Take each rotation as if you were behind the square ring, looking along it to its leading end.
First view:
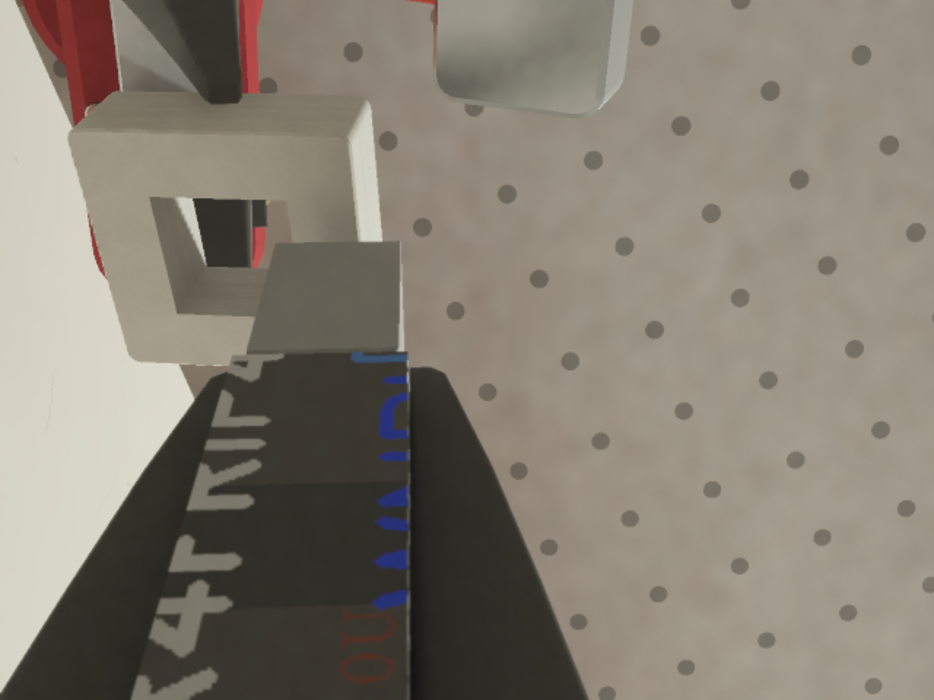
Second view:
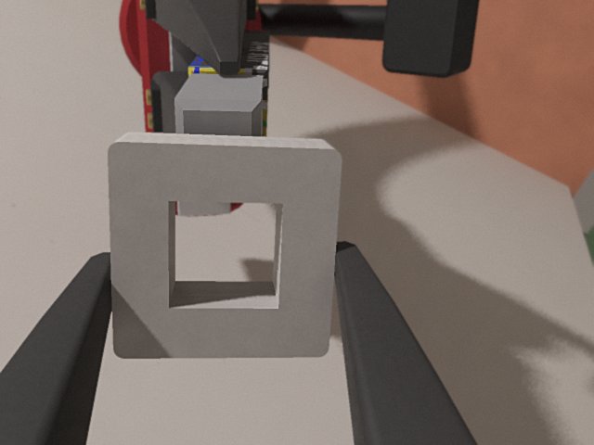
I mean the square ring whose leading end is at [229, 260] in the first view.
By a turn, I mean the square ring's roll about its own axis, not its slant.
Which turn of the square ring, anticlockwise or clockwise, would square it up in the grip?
Anticlockwise

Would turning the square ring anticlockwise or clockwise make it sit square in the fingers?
Anticlockwise
